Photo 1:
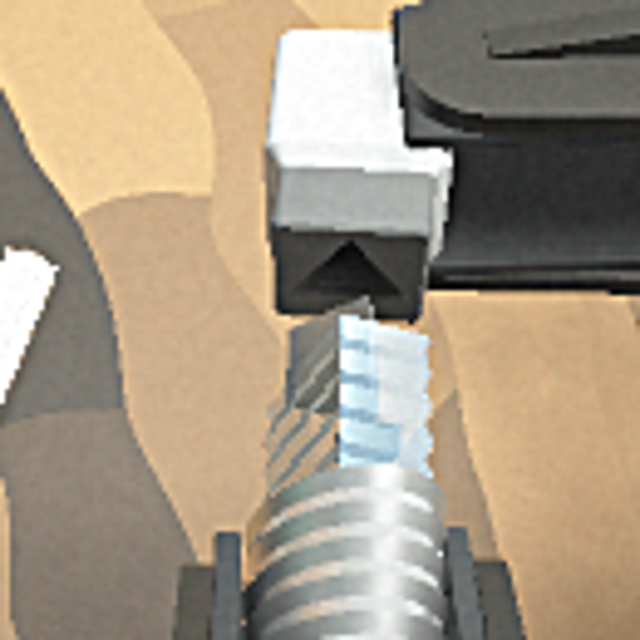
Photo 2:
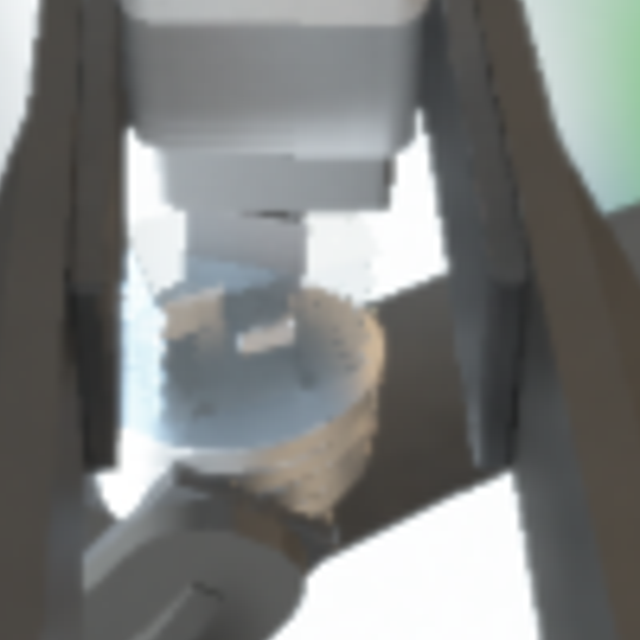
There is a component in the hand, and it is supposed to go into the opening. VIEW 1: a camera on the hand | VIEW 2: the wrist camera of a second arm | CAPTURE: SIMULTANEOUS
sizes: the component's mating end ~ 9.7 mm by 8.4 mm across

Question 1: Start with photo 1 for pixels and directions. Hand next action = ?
Tilt the component's back end 3.4° left and 3.5° away from the camera, pivoting on its tip. Twist it 22.5° counterclockwise, as seen from its back end. Move the component 1.9 mm away from the camera. Then guide it straight in.
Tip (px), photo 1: [345, 324]
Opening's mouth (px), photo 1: [348, 277]
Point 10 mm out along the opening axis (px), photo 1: [341, 365]
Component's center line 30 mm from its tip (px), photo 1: [342, 608]
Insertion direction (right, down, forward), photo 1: [0.11, -0.91, 0.41]
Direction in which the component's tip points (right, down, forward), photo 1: [0.05, -0.88, 0.46]
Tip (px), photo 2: [253, 188]
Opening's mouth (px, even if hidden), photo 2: [277, 134]
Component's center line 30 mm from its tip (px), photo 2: [238, 418]
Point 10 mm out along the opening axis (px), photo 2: [278, 215]
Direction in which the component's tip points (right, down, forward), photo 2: [-0.02, -0.75, -0.66]
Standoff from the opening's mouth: 6.5 mm
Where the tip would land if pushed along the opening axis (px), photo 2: [251, 134]
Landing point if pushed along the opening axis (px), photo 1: [349, 267]

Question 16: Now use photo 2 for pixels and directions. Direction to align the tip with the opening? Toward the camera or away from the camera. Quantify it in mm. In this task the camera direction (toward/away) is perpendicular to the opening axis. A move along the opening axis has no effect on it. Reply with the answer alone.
0.0 mm

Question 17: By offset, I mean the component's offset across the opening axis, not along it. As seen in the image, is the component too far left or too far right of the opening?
Too far left
